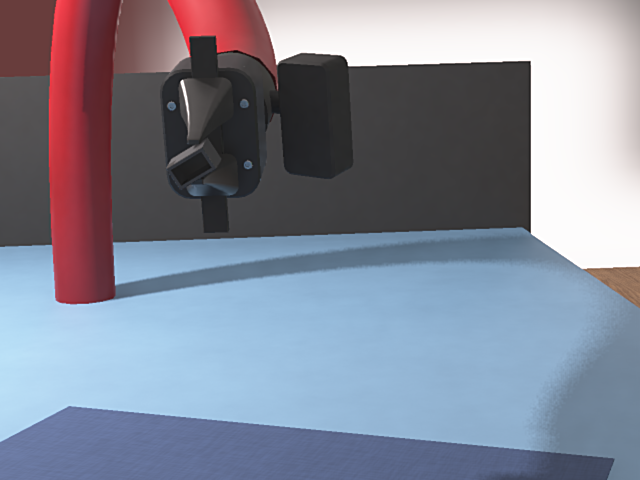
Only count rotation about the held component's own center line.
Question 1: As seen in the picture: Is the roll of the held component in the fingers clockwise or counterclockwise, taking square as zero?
counterclockwise

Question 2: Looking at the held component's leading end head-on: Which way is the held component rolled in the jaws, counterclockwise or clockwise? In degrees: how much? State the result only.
counterclockwise, 29°

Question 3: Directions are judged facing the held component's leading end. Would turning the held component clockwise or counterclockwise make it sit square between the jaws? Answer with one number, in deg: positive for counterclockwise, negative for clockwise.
-29

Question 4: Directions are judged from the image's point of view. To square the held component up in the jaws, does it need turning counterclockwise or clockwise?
clockwise
